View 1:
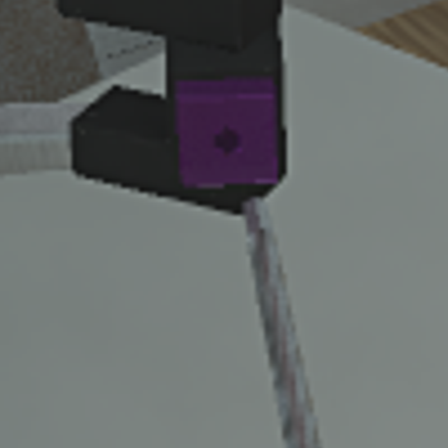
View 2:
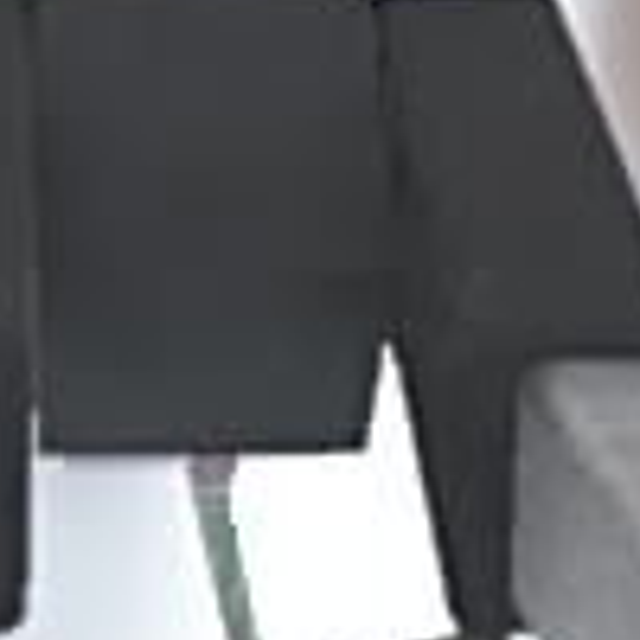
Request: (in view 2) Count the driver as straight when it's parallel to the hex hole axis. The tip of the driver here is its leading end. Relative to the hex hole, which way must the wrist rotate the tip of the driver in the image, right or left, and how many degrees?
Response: Right, 7 degrees
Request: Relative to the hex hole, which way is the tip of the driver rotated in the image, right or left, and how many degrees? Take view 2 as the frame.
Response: Left, 7 degrees
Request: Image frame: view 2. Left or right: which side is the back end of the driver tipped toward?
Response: Right
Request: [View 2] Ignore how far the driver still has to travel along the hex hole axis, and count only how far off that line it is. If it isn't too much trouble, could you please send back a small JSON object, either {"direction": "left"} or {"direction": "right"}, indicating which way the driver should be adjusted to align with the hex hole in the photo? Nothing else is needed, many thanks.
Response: {"direction": "left"}
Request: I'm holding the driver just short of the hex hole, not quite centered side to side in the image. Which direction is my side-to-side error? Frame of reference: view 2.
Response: Rightward.
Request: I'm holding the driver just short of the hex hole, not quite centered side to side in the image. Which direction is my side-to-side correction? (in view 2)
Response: Leftward.
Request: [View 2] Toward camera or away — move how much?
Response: 3.4 mm toward the camera.
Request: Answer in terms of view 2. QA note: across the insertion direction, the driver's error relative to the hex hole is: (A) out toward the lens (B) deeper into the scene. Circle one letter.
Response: B
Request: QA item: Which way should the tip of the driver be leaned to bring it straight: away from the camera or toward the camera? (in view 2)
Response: The tip should be leaned 4° away from the camera.
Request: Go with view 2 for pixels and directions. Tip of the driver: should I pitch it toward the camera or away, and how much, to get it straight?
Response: Away, 4°
